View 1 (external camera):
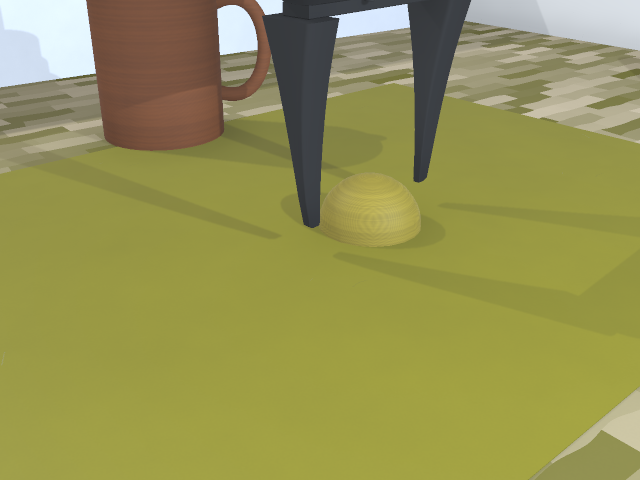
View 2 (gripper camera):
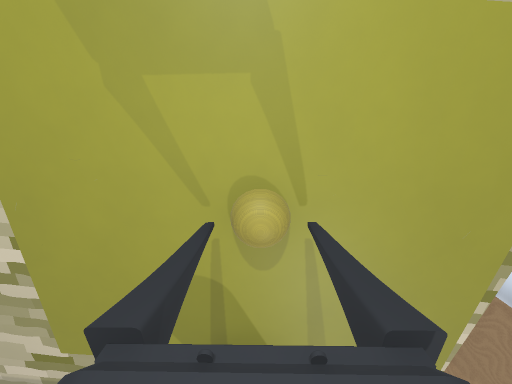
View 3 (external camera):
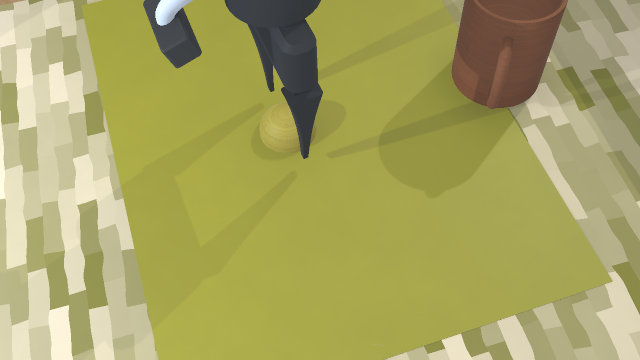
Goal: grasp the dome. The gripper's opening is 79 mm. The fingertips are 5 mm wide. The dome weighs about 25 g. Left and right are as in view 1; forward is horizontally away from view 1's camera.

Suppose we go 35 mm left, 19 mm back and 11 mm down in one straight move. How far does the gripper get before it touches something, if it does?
About 16 mm
